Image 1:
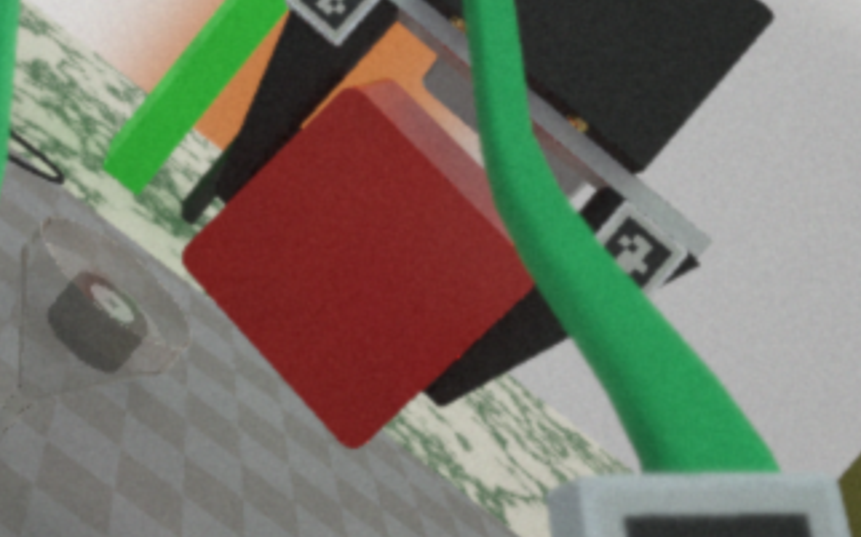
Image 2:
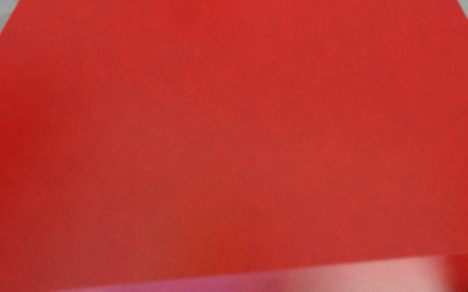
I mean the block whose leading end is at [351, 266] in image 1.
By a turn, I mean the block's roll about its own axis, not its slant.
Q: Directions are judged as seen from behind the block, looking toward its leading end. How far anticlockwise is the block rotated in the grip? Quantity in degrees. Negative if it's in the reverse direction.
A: 5
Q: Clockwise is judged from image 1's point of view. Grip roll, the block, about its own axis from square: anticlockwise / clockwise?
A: Clockwise
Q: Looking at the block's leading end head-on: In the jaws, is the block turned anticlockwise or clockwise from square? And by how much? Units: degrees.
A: Clockwise, 5 degrees
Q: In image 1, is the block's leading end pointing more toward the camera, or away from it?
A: Toward
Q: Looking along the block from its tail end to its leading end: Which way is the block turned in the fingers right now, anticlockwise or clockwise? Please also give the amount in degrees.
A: Anticlockwise, 5 degrees
